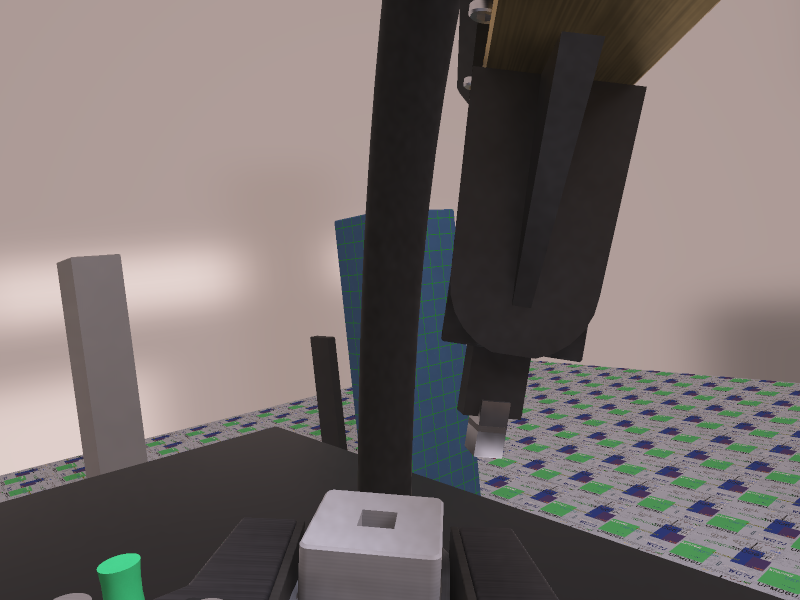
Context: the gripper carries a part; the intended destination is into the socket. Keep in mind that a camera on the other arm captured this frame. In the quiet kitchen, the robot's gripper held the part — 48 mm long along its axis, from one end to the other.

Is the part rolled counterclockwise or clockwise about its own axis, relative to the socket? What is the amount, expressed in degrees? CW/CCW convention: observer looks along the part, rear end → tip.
17 deg counterclockwise

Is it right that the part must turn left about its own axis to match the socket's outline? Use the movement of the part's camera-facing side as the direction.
yes

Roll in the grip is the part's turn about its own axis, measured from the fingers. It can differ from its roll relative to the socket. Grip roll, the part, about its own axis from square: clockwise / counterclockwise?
counterclockwise

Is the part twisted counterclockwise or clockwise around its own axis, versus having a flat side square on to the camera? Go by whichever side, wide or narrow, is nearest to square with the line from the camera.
counterclockwise

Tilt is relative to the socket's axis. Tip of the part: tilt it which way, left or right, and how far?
5° to the right

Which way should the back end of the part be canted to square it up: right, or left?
It should be canted left.

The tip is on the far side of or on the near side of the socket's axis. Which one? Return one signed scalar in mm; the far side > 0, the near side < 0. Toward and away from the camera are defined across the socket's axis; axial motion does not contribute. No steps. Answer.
+19

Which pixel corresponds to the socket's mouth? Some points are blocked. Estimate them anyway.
[377, 518]

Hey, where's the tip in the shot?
[482, 452]

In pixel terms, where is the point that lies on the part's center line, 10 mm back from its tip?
[491, 398]

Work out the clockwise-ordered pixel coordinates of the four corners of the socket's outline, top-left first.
[362, 509], [397, 512], [394, 528], [356, 525]

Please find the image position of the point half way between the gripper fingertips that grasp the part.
[508, 347]

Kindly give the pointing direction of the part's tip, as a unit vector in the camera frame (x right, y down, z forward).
[-0.14, 0.99, 0.07]

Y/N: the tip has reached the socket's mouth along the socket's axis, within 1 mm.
no

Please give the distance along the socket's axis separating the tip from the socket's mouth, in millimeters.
5

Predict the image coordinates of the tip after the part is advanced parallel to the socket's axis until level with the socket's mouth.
[481, 478]
